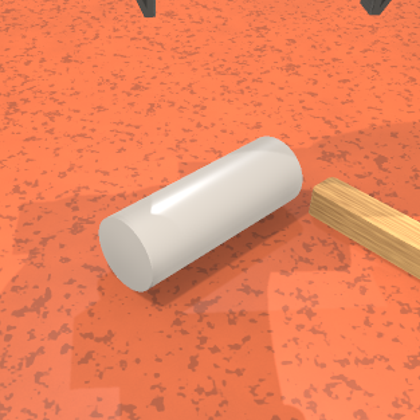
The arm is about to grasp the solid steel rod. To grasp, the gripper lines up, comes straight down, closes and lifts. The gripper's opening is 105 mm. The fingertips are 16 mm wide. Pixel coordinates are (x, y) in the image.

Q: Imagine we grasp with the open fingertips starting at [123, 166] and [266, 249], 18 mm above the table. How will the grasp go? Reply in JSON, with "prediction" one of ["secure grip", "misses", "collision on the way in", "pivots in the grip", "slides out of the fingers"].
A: {"prediction": "secure grip"}
